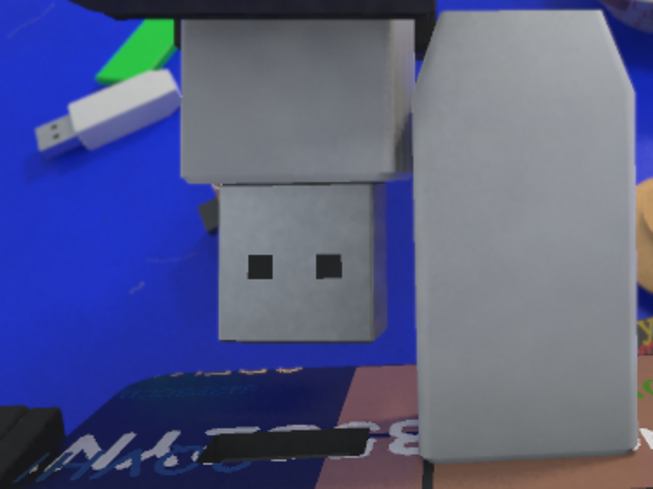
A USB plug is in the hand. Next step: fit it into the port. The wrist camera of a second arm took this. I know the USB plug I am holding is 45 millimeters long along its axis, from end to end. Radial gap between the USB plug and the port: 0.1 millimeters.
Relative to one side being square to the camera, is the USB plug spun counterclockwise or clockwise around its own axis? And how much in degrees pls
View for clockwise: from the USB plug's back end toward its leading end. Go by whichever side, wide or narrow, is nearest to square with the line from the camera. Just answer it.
Clockwise, 19.8 degrees

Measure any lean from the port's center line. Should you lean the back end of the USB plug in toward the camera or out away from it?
toward

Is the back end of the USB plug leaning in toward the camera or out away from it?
away

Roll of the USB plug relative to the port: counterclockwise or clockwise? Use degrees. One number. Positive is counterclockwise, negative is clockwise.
-8.7

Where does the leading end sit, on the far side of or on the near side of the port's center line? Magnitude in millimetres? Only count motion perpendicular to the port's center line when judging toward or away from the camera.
Far side, 0.3 mm
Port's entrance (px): (287, 444)
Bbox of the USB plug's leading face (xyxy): [216, 330, 388, 344]
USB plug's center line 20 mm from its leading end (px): (305, 80)
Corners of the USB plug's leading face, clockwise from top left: (216, 343), (243, 330), (388, 330), (373, 344)
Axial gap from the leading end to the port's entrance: 8.1 mm
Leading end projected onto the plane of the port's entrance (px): (307, 439)
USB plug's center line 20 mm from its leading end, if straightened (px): (298, 78)
